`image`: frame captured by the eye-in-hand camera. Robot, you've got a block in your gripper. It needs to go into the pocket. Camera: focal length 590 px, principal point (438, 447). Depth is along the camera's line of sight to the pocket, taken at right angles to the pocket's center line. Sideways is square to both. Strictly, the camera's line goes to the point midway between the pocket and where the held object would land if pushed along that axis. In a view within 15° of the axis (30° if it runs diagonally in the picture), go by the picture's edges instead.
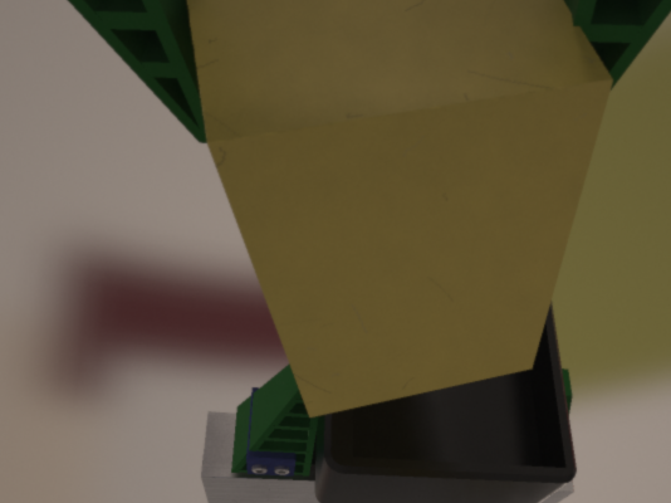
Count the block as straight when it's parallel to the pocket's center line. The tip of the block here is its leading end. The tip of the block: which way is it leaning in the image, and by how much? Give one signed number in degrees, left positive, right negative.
-14°

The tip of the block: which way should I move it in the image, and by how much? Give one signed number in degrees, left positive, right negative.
14°

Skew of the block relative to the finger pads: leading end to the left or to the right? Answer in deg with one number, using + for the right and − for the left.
0

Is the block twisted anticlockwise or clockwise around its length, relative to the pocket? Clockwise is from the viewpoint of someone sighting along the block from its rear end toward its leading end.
anticlockwise

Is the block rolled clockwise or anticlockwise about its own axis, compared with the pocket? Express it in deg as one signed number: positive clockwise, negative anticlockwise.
-12

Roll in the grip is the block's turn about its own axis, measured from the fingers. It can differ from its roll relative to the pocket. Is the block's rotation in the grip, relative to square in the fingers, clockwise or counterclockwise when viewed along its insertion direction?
Counterclockwise

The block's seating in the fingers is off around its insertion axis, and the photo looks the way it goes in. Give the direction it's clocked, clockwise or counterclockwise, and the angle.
counterclockwise, 16°

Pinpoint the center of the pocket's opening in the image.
(457, 365)

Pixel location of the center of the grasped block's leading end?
(397, 304)

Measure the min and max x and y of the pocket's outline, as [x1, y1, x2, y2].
[352, 266, 566, 468]

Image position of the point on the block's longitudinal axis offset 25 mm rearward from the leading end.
(392, 234)

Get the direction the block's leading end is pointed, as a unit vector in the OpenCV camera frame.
[-0.01, 0.44, 0.90]

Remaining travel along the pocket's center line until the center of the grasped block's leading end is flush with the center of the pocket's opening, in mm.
21.2 mm

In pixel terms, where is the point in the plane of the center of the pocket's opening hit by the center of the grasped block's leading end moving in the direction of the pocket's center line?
(383, 346)
